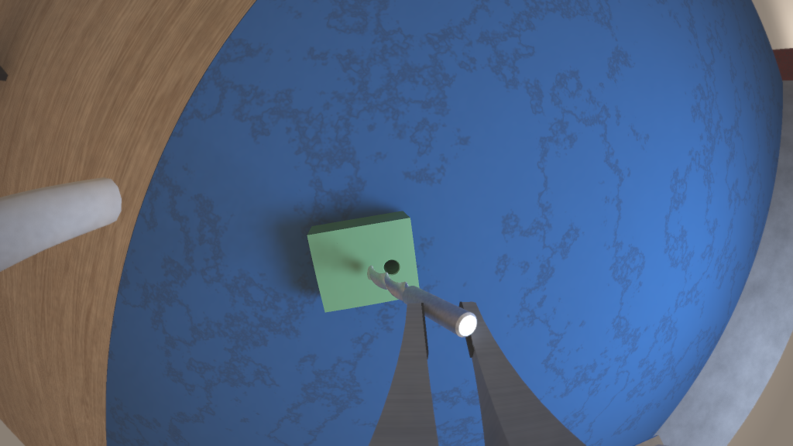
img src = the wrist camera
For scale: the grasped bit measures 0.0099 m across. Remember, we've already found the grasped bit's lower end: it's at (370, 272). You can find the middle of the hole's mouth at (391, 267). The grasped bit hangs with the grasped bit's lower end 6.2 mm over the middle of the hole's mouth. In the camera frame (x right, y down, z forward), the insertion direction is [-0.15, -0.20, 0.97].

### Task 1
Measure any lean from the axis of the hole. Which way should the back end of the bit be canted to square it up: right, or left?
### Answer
It should be canted left.

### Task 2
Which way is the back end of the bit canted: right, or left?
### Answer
It's canted right.

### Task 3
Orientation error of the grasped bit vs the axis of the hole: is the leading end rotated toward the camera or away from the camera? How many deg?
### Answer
away, 3°
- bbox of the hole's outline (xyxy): [383, 260, 399, 274]
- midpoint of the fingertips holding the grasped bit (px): (441, 305)
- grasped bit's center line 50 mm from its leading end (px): (405, 292)
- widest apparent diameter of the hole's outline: 15 px
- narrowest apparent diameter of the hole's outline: 14 px
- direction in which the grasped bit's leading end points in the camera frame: [-0.42, -0.05, 0.90]
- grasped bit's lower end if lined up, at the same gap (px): (392, 270)
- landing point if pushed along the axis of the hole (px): (369, 269)
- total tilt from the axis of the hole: 18°
